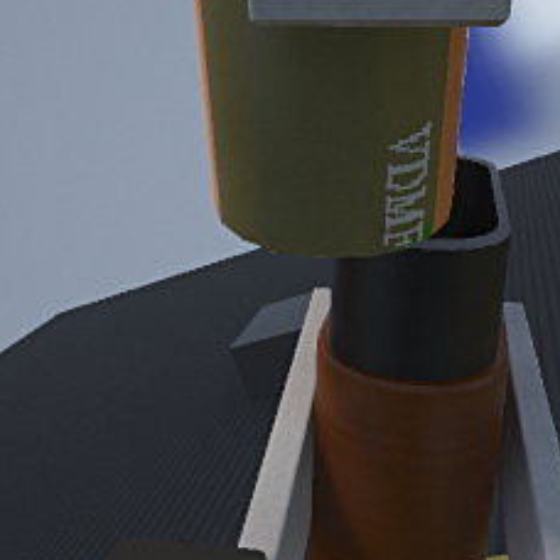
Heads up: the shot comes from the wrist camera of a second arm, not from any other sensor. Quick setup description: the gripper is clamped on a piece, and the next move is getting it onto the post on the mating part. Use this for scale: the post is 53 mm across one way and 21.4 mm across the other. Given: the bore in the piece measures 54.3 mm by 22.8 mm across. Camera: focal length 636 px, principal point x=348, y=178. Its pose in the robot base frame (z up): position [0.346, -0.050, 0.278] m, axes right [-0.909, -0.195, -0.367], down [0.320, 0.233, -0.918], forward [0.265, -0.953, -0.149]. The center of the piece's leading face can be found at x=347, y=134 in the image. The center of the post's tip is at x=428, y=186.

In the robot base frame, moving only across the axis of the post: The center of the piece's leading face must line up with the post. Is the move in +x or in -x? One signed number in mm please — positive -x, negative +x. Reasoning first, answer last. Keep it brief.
Move right ≈ 11.7 mm, along [-0.90, -0.12, -0.41]
Move away from the camera ≈ 8.1 mm, along [0.11, -0.99, 0.05]
x: 11.7 × -0.9 + 8.1 × 0.11 = -9.6 mm
=> 9.6
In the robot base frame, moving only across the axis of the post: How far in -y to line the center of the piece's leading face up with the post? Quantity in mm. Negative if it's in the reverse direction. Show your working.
Move right ≈ 11.7 mm, along [-0.90, -0.12, -0.41]
Move away from the camera ≈ 8.1 mm, along [0.11, -0.99, 0.05]
y: 11.7 × -0.12 + 8.1 × -0.99 = -9.4 mm
=> 9.4
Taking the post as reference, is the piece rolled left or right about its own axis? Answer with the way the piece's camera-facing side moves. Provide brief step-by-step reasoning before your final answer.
Across its leading end, its midline runs from x=251, y=130 to x=444, y=139
Matched to the post, that would run from x=254, y=126 to x=444, y=143
So it's rolled about 6° right
=> Right
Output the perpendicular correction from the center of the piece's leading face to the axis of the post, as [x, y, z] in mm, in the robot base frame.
[-9.6, -9.4, -4.4]
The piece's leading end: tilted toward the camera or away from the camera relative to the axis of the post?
Away
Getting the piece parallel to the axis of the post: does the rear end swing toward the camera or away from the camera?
Away
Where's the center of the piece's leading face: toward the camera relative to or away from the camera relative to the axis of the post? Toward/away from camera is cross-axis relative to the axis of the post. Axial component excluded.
Toward
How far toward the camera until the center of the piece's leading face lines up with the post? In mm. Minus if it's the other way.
-8.1
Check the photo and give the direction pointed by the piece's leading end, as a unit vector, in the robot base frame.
[0.42, -0.24, -0.88]
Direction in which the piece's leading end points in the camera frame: [-0.01, 0.88, 0.47]
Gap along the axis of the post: 8.5 mm
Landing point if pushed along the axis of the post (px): x=344, y=196
